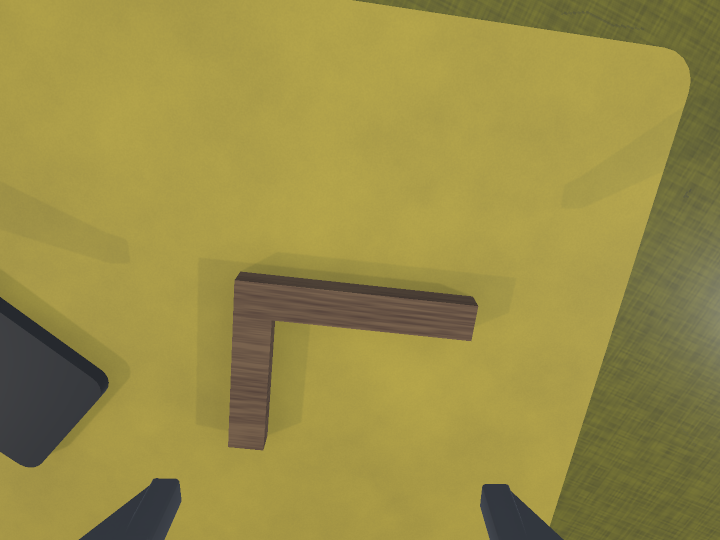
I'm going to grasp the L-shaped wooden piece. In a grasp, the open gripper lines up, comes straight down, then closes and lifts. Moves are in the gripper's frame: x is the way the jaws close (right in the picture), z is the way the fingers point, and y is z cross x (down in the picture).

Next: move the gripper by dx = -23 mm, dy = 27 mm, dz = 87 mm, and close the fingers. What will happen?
It's held firmly, and lifts cleanly.

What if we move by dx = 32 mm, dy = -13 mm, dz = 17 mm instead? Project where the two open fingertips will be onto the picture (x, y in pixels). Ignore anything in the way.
[288, 424] and [566, 428]

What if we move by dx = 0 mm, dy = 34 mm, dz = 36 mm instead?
[217, 494] and [453, 498]

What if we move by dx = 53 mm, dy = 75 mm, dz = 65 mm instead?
[348, 520] and [546, 523]
